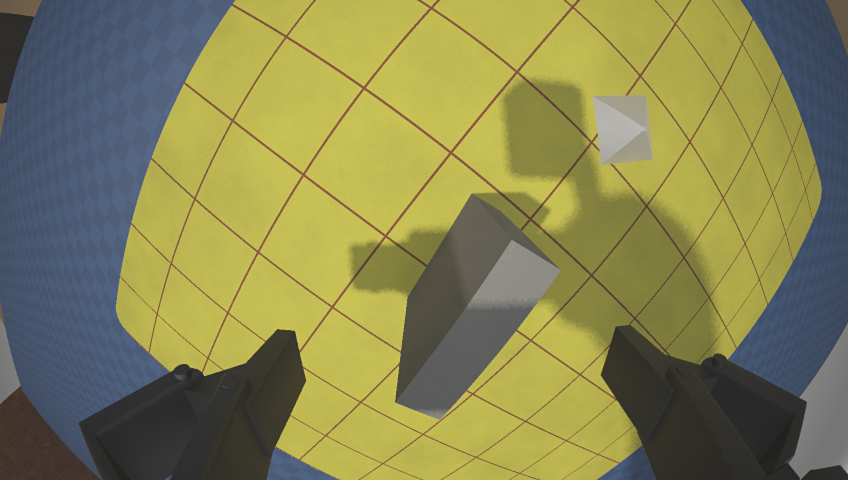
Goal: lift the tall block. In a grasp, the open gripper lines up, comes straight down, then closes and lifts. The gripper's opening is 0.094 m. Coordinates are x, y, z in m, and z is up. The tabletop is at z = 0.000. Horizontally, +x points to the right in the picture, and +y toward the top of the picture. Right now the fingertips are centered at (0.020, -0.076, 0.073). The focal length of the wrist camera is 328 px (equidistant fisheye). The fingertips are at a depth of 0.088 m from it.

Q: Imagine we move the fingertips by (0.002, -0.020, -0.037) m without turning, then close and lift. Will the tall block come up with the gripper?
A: Yes.

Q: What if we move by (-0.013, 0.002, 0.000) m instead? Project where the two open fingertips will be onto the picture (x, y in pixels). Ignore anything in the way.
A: (261, 347) and (573, 351)

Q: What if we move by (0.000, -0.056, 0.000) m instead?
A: (331, 464) and (566, 458)
